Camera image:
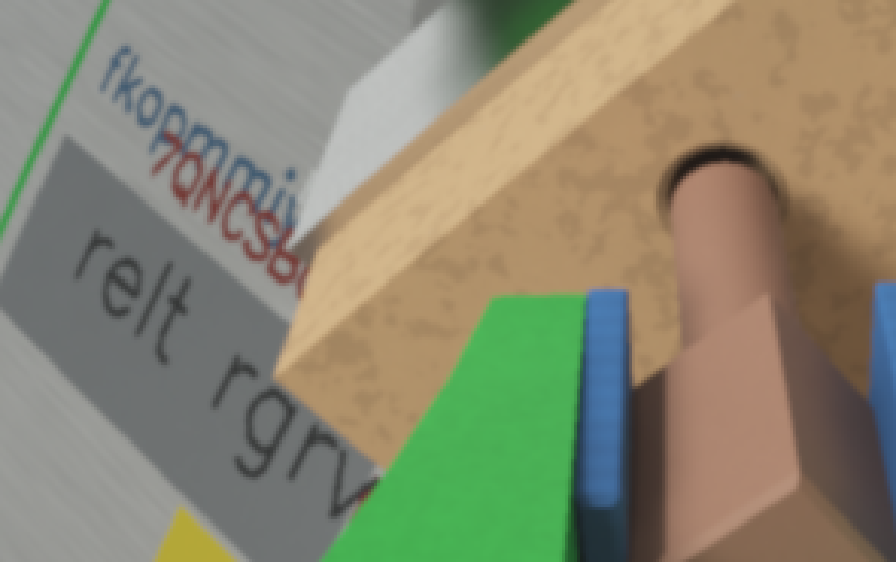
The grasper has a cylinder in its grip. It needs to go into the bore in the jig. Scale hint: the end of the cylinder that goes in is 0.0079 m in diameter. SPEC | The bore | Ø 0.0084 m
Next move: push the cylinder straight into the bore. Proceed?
Yes. It's lined up and straight, so guide it straight in.

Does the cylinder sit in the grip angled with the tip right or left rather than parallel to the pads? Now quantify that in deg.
1.8° left

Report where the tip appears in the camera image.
(723, 210)

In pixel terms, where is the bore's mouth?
(722, 201)

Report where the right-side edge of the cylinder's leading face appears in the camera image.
(776, 206)

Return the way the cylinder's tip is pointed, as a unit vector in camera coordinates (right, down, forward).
[-0.03, -0.59, 0.80]

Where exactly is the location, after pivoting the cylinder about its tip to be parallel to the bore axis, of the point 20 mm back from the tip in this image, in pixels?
(733, 357)

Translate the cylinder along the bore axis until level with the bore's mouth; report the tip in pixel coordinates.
(723, 200)

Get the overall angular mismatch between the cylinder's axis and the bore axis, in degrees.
2.3
